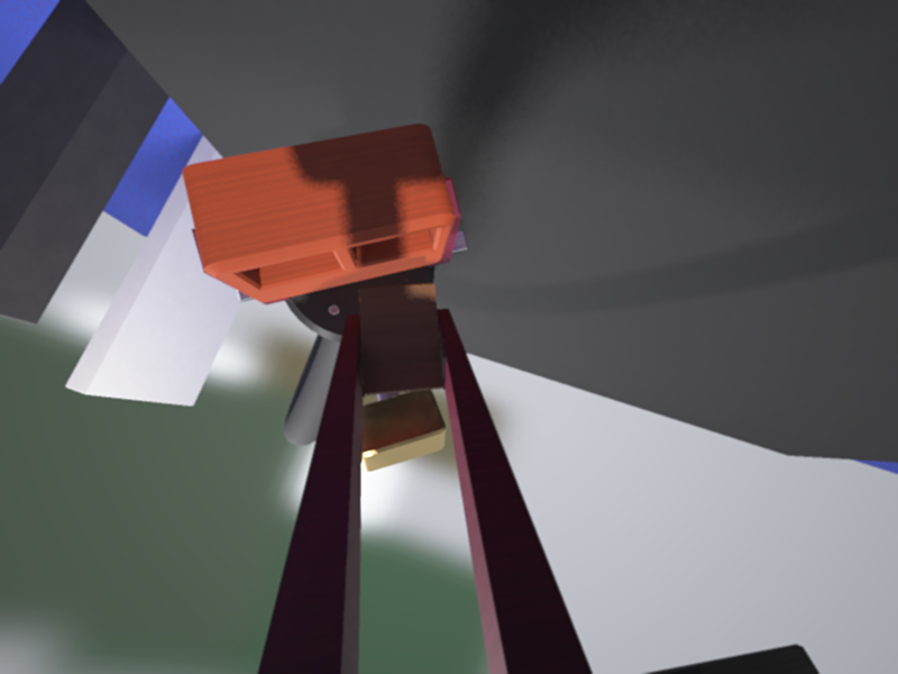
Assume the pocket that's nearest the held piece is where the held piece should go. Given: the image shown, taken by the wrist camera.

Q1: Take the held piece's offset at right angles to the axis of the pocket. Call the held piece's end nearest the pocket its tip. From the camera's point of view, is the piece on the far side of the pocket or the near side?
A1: The near side
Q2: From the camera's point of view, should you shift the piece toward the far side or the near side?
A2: The far side
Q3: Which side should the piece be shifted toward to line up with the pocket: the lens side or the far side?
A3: the far side
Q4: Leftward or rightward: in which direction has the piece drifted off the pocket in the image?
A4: Leftward
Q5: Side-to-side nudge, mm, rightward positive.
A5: 2.8 mm
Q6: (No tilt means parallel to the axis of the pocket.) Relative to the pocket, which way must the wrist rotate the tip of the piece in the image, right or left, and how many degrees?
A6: Left, 10 degrees
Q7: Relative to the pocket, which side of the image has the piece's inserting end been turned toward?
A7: Right
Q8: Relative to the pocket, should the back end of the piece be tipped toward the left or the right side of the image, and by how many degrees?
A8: Toward the right side, 10 degrees
